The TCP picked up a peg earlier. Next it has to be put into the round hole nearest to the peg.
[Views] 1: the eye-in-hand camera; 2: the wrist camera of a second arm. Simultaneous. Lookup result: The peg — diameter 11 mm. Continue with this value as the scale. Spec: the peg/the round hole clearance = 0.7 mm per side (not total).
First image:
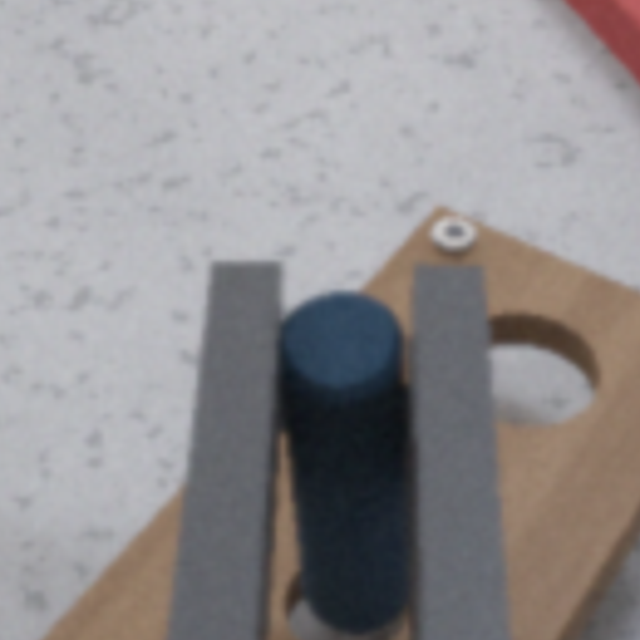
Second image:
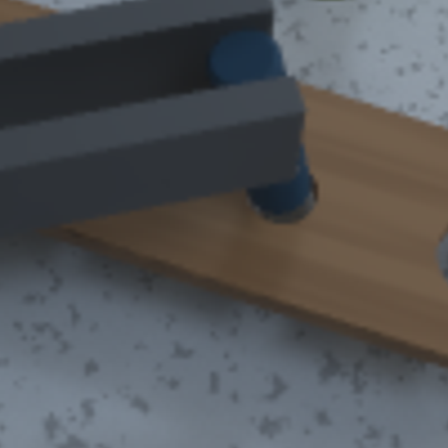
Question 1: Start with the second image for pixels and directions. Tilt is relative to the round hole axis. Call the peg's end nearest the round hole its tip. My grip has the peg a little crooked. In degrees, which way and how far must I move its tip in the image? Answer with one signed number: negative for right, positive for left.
11°

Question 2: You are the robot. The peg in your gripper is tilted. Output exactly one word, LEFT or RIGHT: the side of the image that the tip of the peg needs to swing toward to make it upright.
LEFT

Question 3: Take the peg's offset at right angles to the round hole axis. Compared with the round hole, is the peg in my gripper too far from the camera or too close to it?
It's too close to the camera.

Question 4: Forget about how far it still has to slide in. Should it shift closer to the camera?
No

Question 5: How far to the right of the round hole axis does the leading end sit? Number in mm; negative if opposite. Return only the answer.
-0.5
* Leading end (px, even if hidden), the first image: [358, 583]
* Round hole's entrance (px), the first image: [346, 602]
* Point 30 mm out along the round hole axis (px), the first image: [352, 381]
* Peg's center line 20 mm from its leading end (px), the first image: [349, 471]
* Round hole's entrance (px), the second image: [282, 191]
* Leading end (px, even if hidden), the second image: [280, 187]
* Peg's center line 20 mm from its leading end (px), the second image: [263, 128]
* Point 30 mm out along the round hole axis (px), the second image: [294, 102]
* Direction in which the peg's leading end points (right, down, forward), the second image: [0.22, 0.45, 0.87]
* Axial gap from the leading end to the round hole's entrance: 4.0 mm
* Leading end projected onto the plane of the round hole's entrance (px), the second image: [278, 198]
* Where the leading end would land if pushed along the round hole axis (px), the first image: [357, 611]

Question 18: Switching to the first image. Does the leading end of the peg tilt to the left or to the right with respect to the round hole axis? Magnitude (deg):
3 degrees right

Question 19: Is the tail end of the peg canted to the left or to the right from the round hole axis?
Left

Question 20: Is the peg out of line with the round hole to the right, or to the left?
right

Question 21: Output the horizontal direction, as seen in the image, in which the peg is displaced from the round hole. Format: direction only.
right
